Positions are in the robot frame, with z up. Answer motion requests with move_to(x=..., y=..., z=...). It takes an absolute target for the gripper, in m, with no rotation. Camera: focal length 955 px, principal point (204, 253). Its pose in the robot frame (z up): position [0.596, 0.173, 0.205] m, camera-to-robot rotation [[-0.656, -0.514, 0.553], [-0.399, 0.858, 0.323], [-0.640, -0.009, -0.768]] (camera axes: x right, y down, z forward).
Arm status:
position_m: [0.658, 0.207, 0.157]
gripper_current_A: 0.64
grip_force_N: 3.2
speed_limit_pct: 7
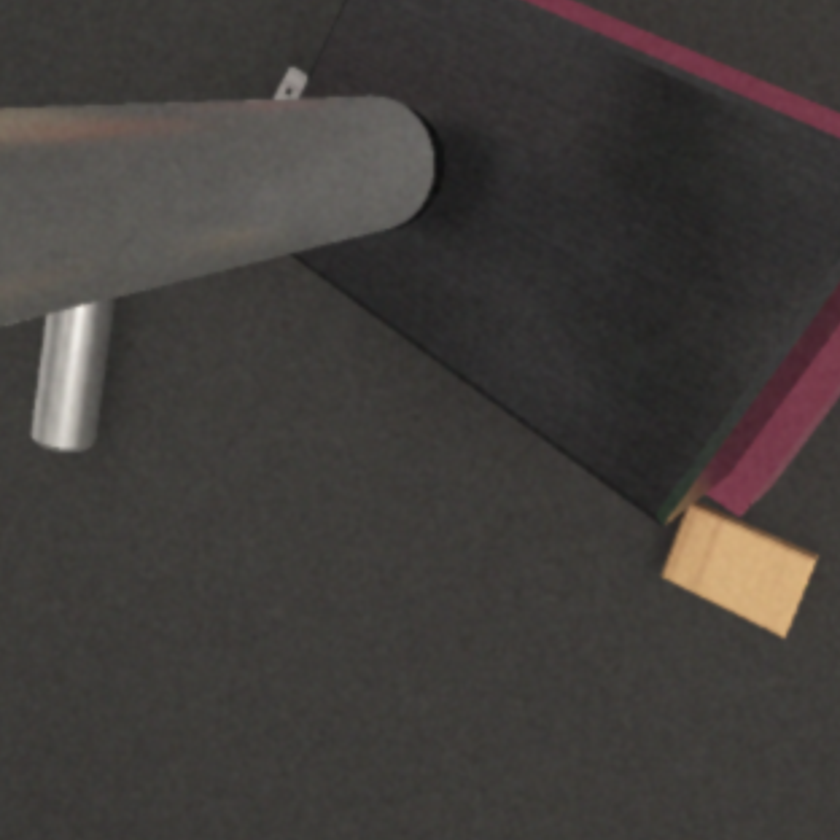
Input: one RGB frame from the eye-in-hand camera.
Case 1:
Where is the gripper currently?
[0.658, 0.207, 0.157]
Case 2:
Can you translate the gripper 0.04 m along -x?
move_to(x=0.618, y=0.207, z=0.157)
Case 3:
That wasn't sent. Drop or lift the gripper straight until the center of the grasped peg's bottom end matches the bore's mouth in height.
move_to(x=0.658, y=0.207, z=0.147)
